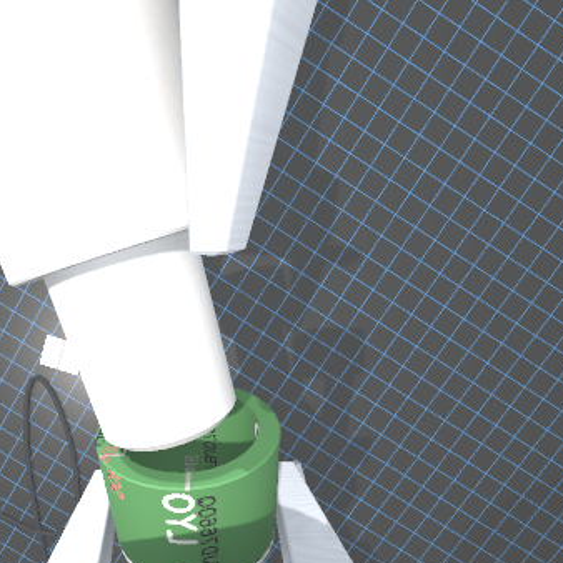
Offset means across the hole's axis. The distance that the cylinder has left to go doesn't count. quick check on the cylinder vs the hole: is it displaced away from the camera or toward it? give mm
toward the camera, 6.6 mm
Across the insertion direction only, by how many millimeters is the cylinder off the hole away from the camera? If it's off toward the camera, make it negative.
-6.6 mm
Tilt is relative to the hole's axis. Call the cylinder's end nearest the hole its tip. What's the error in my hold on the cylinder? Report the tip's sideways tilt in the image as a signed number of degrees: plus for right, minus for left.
10°
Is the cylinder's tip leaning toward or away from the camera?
It's leaning toward the camera.
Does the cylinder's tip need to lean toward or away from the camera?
It needs to lean away from the camera.
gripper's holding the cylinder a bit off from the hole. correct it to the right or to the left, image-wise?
to the right
